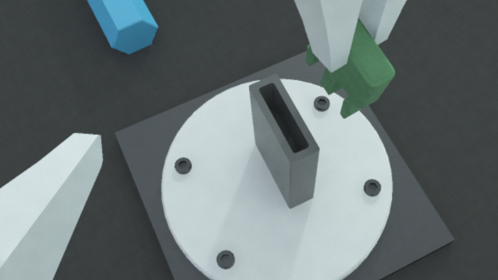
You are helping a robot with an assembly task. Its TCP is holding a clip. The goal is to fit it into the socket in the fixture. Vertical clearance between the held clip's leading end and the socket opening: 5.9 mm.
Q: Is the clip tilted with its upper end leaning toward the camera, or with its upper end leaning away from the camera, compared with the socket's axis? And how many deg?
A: toward, 8°
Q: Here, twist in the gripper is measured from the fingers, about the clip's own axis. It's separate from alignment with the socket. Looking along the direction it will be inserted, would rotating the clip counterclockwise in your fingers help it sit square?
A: Yes
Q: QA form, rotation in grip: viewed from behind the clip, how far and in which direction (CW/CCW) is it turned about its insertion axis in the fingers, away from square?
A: 3° CW
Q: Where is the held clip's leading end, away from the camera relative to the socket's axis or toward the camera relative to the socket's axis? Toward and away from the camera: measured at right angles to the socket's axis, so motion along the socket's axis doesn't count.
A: away
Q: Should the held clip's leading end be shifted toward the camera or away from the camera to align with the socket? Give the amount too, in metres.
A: toward, 0.0088 m
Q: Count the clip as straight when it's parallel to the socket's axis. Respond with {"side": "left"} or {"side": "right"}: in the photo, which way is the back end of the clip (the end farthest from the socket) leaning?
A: {"side": "right"}
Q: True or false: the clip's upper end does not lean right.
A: false
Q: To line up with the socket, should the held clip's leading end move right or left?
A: left
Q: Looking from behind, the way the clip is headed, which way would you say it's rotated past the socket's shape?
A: Counterclockwise.
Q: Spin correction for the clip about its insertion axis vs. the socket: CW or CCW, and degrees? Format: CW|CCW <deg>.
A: CW 5
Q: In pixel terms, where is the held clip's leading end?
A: (330, 85)
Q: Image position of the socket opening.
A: (283, 116)
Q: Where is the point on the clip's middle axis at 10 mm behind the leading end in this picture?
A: (336, 73)
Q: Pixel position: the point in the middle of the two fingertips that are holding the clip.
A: (349, 49)
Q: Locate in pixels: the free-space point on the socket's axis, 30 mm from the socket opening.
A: (282, 65)
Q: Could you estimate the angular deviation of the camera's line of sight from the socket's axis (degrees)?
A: 27°
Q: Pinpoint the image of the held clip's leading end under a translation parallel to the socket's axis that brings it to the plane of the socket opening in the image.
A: (329, 95)
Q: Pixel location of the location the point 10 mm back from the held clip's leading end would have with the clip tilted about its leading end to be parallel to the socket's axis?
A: (333, 68)
